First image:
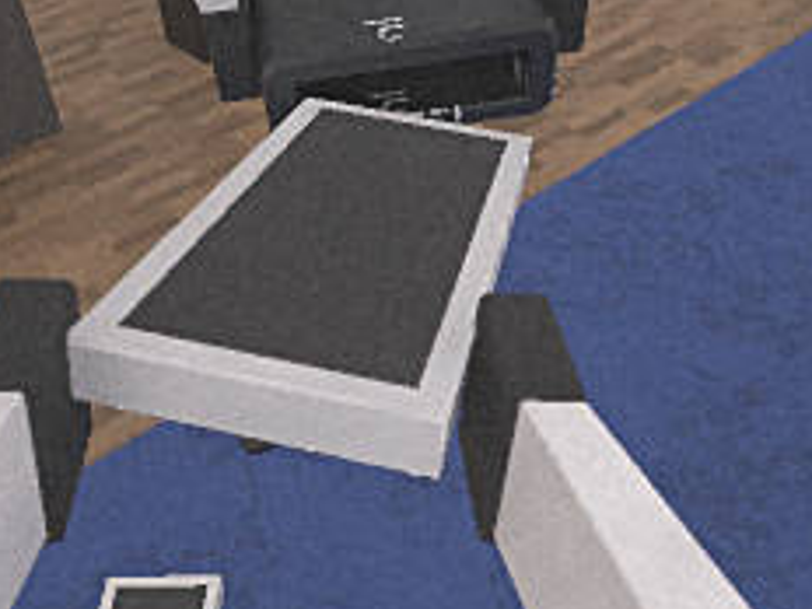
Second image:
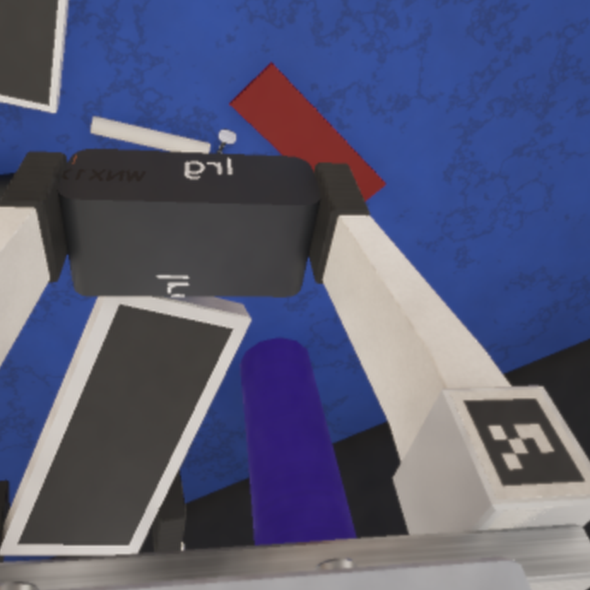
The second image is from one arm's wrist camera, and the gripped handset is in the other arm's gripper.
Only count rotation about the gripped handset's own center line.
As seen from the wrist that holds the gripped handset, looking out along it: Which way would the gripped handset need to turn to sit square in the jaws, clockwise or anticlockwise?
anticlockwise
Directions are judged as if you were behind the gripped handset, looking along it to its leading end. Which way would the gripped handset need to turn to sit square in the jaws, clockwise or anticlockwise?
anticlockwise
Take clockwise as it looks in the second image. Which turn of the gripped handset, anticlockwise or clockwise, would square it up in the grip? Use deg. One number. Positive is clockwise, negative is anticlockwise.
+2
